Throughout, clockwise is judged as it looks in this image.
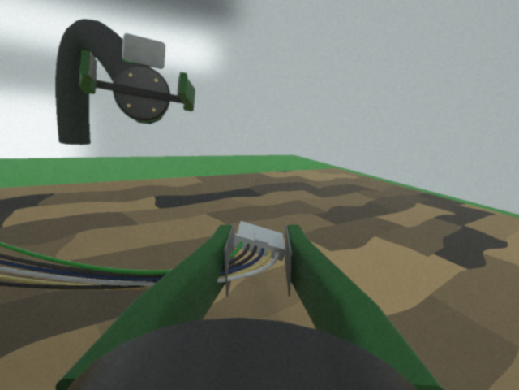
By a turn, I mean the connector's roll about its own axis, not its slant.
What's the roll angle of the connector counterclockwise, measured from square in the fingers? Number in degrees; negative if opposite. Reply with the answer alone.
-18
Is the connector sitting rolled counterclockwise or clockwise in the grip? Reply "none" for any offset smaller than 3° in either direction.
Clockwise
